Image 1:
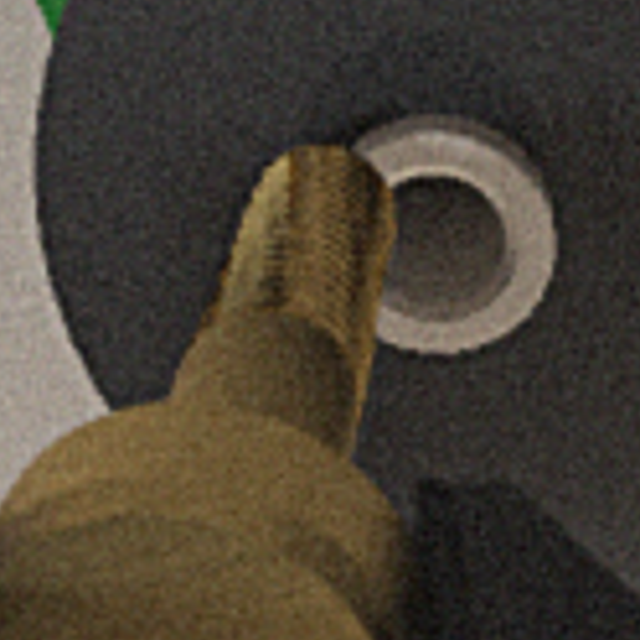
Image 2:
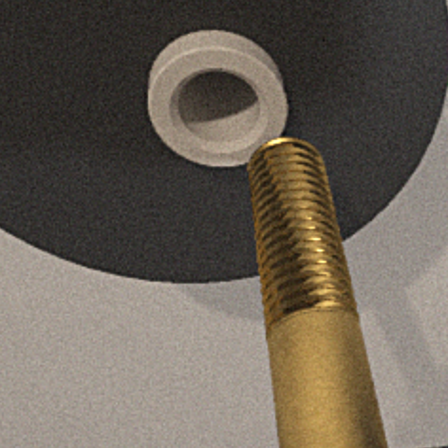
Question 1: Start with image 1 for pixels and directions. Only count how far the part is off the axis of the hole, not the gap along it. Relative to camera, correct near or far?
Far

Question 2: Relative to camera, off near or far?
Near

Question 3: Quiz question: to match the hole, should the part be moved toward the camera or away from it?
Away from it

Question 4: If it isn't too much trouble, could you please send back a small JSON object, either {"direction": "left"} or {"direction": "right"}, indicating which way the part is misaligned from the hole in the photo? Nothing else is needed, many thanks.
{"direction": "left"}

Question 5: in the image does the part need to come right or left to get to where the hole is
right
